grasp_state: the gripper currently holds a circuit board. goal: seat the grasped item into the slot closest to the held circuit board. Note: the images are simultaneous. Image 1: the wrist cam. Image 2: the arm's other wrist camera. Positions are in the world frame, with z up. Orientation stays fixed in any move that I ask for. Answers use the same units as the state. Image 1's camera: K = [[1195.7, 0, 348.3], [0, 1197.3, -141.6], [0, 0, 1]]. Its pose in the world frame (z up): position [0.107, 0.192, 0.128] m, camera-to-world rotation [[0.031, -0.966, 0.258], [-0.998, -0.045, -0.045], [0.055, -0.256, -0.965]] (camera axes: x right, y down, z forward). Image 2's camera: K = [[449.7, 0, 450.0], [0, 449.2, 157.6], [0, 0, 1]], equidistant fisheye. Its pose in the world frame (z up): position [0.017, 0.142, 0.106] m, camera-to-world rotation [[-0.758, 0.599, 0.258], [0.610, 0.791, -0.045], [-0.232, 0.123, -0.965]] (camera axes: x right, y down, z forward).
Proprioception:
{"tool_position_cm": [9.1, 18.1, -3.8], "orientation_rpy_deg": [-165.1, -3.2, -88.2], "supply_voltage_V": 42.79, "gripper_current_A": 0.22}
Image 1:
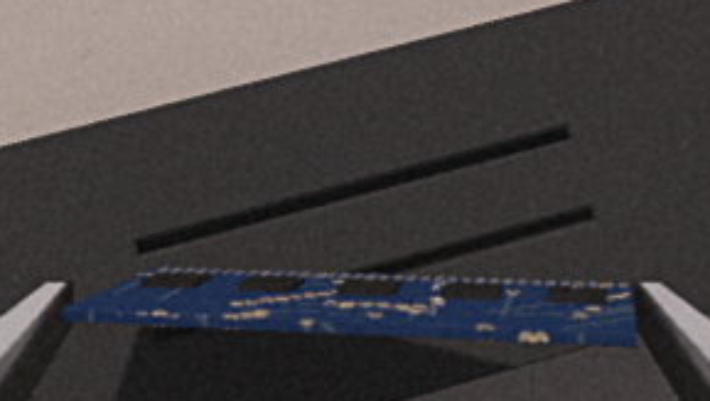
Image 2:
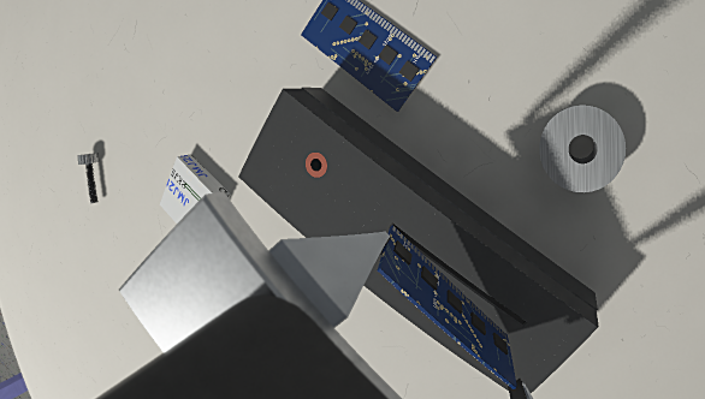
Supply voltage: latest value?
42.79 V
